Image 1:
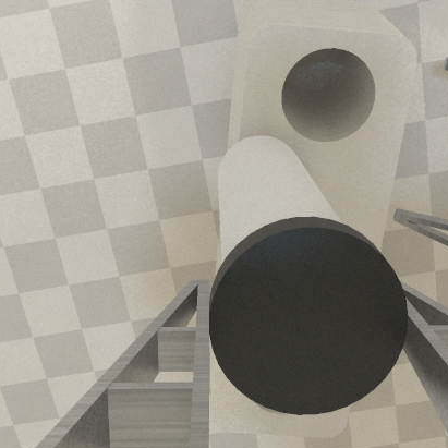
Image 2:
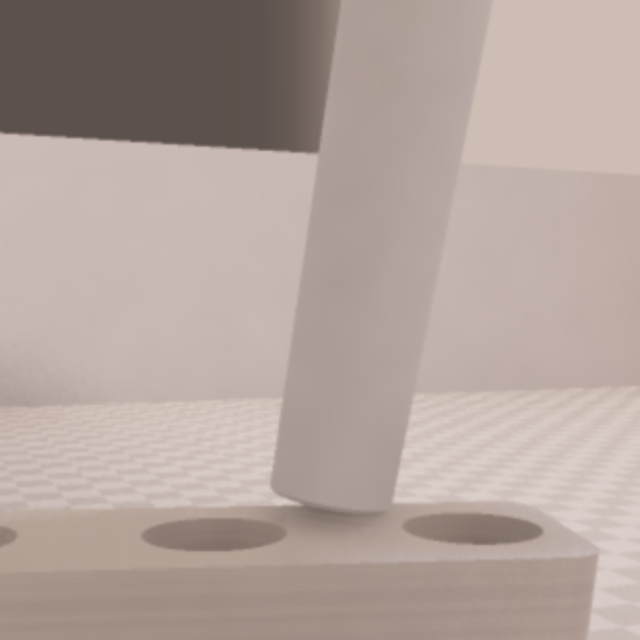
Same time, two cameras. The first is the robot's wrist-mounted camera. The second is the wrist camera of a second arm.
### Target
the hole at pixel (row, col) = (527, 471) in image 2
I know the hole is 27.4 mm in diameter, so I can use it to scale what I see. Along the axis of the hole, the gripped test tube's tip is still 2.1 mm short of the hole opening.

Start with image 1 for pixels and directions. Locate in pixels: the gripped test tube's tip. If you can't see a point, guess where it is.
(259, 177)

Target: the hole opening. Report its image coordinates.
(328, 96)

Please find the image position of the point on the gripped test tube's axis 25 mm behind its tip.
(265, 193)

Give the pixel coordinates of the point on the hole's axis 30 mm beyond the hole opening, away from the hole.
(343, 125)

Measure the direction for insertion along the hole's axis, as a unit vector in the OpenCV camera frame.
[-0.01, -0.48, 0.88]

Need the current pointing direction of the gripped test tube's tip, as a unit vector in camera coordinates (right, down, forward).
[-0.01, -0.32, 0.95]

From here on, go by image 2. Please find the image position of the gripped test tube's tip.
(330, 501)

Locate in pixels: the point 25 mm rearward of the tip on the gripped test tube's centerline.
(352, 372)

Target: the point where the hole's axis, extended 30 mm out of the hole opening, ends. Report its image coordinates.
(484, 360)

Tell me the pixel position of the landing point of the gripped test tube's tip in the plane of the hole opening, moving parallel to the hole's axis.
(330, 511)

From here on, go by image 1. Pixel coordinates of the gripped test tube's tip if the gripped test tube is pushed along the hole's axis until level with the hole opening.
(259, 175)

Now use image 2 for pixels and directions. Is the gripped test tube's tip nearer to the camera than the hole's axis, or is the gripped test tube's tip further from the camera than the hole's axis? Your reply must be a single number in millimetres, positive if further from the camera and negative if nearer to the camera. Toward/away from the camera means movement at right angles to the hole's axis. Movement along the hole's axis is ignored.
11.9

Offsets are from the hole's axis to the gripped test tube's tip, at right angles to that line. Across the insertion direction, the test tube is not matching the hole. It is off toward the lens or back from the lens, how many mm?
Back from the lens, 11.9 mm.

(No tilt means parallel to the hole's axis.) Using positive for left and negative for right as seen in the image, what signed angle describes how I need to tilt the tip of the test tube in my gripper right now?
-9°

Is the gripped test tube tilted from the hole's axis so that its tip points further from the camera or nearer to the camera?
nearer

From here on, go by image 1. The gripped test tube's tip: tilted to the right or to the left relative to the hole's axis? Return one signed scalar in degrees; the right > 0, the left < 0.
-3

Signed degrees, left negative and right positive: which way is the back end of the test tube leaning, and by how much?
+3°

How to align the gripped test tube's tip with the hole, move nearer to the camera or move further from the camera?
nearer
